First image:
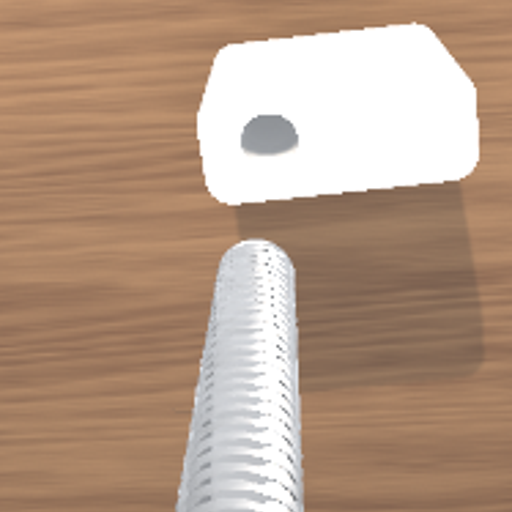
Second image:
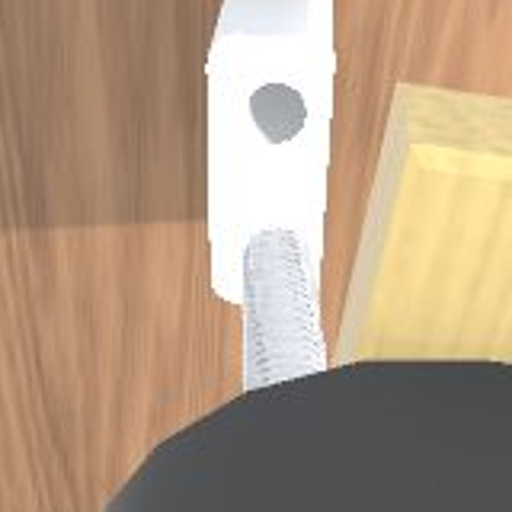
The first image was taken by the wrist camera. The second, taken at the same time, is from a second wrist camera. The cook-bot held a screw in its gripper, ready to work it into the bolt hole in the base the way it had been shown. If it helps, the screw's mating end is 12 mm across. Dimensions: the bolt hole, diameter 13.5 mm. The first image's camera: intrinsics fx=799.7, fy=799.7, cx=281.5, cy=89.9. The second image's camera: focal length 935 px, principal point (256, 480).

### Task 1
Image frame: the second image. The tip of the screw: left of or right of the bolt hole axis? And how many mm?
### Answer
3 mm right
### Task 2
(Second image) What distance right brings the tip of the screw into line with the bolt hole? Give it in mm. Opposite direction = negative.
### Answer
-3
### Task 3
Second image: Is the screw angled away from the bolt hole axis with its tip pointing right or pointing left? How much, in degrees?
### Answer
4.3° left
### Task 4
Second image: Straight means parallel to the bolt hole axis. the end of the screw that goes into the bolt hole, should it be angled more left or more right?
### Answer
right
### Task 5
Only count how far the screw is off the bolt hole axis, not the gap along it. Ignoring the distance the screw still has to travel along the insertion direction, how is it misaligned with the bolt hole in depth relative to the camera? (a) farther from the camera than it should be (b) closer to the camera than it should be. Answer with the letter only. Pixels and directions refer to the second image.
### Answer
b
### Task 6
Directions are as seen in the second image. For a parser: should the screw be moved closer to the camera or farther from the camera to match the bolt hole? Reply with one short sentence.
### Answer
It should be moved farther from the camera.
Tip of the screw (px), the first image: (255, 273)
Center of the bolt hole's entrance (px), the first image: (269, 140)
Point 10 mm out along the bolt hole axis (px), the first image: (268, 157)
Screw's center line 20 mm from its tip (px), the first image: (251, 343)
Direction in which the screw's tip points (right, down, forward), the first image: [0.00, -0.23, 0.97]
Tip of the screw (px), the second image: (277, 255)
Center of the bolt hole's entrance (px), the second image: (275, 113)
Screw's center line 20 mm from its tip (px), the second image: (281, 322)
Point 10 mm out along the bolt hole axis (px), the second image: (273, 131)
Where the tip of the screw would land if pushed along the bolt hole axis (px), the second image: (289, 110)
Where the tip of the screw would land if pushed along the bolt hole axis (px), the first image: (264, 129)
